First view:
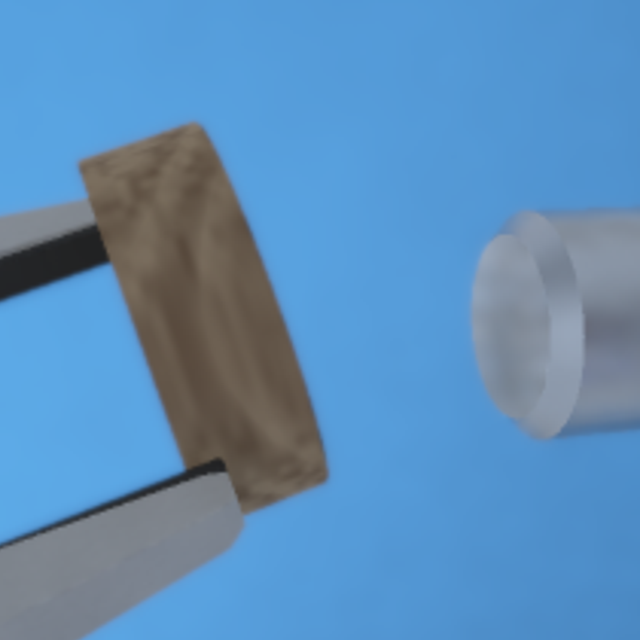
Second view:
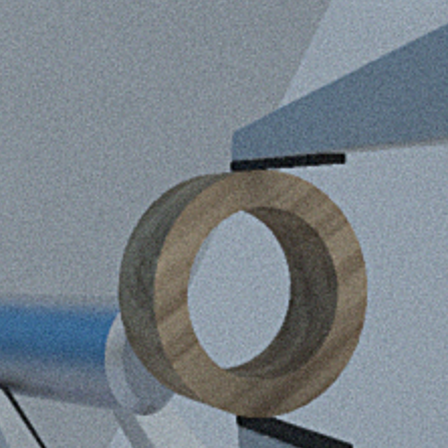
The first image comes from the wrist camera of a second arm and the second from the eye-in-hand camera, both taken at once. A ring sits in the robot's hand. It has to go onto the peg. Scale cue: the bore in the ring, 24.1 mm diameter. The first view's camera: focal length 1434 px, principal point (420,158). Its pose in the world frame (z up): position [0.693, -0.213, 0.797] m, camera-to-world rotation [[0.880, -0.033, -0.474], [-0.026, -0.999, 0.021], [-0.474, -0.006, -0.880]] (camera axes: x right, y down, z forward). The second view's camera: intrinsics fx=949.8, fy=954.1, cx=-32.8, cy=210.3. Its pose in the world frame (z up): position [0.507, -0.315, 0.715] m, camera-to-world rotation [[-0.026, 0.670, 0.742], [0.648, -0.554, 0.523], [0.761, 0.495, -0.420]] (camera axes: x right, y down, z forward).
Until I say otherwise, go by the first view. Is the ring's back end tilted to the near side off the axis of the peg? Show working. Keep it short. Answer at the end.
If it were straight, the ring would be seen about 75° from end-on
It's seen about 86° from end-on
Its back end leans 86 - 75 = 11° to the far side, so its leading end points to the near side
=> No
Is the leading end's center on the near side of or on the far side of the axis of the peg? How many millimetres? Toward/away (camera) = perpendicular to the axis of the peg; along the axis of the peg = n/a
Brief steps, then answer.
The first view: leading end at (260,300), peg at (508,325)
The second view: leading end at (221,287), peg at (155,356)
Let g be the gap along the axis, d the offset away from the first view's camera, and s the offset downward in the first view
s ≈ -3.5 mm
In the first view it looks 22.0 mm out along the axis: 0.9 g + 0.43 d + 0.01 s = 22.0
In the second view it looks 9.0 mm out along the axis: 0.75 g - 0.49 d - 0.45 s = 9.0
Solving: g = 18.3 mm, d = 12.9 mm
=> 12.9 mm to the far side
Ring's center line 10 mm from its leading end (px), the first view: (154,340)
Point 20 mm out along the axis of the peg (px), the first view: (285,340)
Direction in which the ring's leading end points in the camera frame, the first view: [0.92, -0.33, 0.21]
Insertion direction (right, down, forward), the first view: [0.93, -0.02, 0.37]
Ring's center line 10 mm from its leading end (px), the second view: (260,293)
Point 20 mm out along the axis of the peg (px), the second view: (255,366)
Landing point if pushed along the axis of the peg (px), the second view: (130,285)
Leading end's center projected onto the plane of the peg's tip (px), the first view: (448,290)
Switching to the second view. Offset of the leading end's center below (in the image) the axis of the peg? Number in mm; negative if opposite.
-11.5
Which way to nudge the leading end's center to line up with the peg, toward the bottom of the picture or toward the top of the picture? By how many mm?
11.5 mm down
